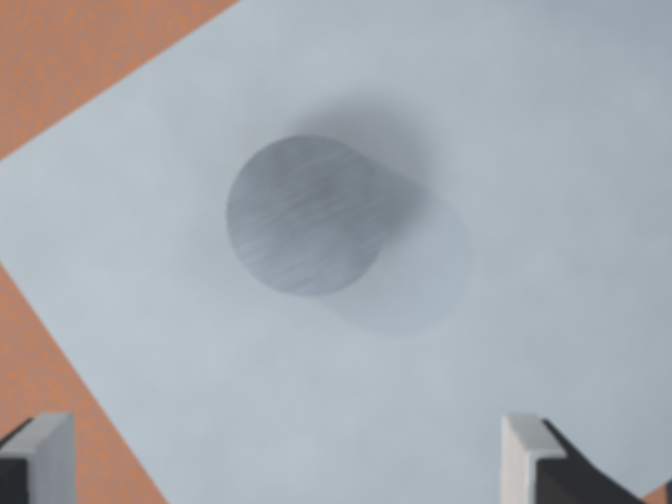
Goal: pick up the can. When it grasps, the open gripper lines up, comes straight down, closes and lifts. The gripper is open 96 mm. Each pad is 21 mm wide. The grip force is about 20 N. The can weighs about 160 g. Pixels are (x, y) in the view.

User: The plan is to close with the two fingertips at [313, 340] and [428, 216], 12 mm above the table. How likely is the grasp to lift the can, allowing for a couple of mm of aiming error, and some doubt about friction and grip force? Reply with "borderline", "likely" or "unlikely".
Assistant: unlikely
